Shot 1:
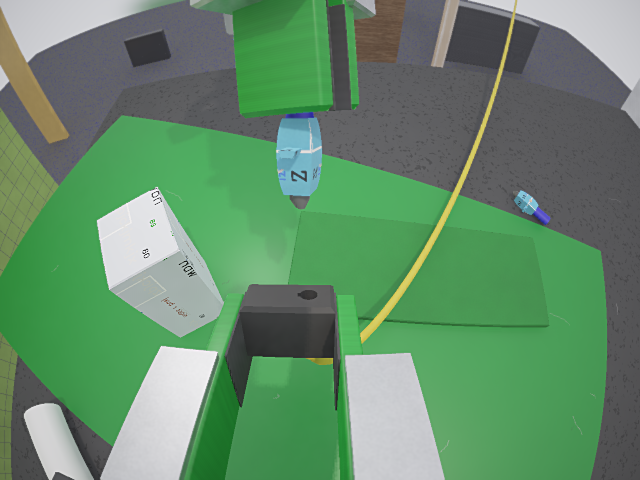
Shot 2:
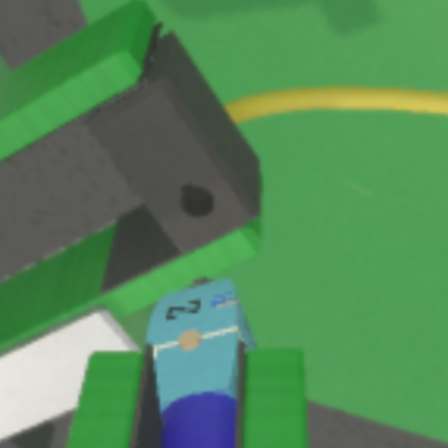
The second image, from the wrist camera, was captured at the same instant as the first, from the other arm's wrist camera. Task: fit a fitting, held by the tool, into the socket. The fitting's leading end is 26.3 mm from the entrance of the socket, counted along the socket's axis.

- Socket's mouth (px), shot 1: (308, 294)
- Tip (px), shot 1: (301, 208)
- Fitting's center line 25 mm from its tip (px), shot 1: (299, 117)
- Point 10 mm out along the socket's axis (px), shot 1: (308, 265)
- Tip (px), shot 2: (206, 284)
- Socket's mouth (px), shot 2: (197, 202)
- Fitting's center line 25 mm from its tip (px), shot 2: (202, 418)
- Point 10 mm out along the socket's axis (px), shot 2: (195, 237)
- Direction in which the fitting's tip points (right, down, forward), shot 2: [-0.06, -0.49, 0.87]
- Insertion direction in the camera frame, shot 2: [-0.06, -0.49, 0.87]
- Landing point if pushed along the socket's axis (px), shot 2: (210, 183)
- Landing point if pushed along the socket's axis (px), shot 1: (303, 288)
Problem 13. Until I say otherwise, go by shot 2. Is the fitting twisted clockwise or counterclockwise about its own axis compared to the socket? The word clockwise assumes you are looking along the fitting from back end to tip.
Clockwise
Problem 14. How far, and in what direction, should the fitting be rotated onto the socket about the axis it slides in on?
13.6 degrees counterclockwise
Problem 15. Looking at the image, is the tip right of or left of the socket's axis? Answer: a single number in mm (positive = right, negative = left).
1.9
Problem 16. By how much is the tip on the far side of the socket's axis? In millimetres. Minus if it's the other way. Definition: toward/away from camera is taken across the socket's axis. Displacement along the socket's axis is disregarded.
-3.5
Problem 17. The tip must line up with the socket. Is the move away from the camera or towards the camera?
Away
